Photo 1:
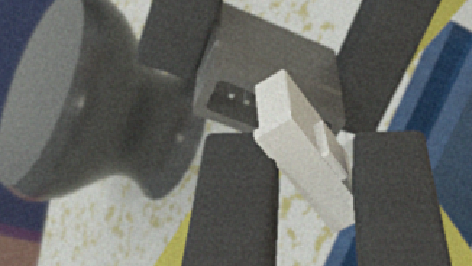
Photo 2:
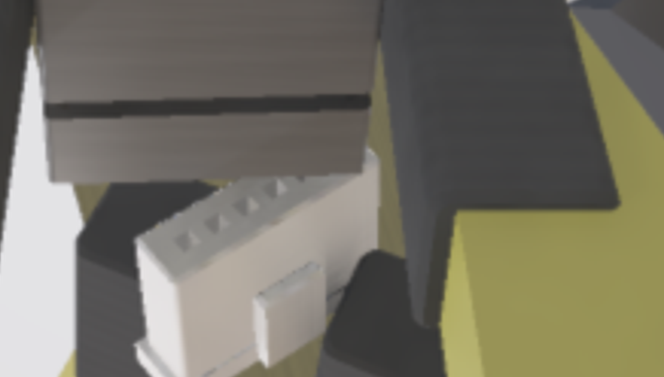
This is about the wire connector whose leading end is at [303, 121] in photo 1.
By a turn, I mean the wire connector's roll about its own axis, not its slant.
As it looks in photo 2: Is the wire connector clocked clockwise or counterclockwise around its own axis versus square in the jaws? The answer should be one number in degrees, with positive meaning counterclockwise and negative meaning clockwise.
-31
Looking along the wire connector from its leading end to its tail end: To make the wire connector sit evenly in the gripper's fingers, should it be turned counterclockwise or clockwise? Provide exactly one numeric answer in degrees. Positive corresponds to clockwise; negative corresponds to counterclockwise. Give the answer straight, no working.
-31
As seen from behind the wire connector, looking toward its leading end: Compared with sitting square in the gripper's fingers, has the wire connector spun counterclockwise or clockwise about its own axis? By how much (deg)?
31° counterclockwise
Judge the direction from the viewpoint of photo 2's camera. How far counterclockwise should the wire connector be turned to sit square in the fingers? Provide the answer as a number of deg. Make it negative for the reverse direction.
31
